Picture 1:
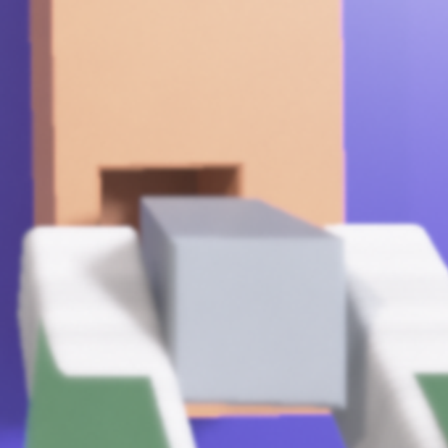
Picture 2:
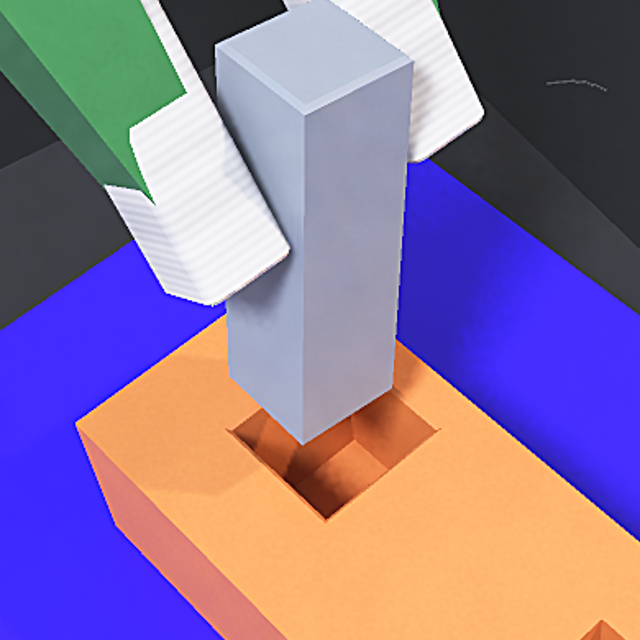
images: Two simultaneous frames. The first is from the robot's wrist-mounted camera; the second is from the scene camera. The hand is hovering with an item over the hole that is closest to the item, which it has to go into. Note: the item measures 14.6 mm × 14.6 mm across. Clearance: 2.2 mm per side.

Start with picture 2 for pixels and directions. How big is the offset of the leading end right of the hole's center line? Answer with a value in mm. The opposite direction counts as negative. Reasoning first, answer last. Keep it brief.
Leading end at [310, 385], hole at [332, 428]
Gap along the axis ≈ 9.7 mm
Pushed straight in, it lands at [318, 428]
Its miss has a component of 14.2 px left
Scale that way ≈ 7.65 px/mm
Offset = 14.2 / 7.65 = 1.9 mm
=> -1.9

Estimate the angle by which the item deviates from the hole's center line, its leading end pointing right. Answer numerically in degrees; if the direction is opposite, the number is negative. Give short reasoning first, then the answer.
Leading end at [310, 385]
50 mm back along its center line: [314, 67]
If it were straight, that would be at [257, 102]
The difference has a component of 62.3 px right
At about 9.72 px/mm, that's 62.3 / 9.72 = 6.4 mm
Its rear end leans asin(6.4 / 50) = 7° that way, so its leading end points left
=> -7

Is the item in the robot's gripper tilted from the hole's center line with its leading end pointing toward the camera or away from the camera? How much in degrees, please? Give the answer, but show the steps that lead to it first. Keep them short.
If it were straight, the item would be seen about 36° from end-on
It's seen about 41° from end-on
Its rear end leans 41 - 36 = 5° away from the camera, so its leading end points toward the camera
=> 5° toward
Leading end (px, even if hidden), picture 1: [198, 253]
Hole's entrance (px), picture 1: [170, 237]
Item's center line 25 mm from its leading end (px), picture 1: [220, 280]
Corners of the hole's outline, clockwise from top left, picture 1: [100, 169], [239, 166], [241, 304], [102, 307]
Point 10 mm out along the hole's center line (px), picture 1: [188, 244]
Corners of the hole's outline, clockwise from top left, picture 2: [230, 428], [339, 345], [435, 427], [325, 517]
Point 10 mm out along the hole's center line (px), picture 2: [325, 383]
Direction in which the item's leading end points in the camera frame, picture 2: [-0.06, 0.70, 0.71]
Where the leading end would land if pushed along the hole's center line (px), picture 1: [180, 246]
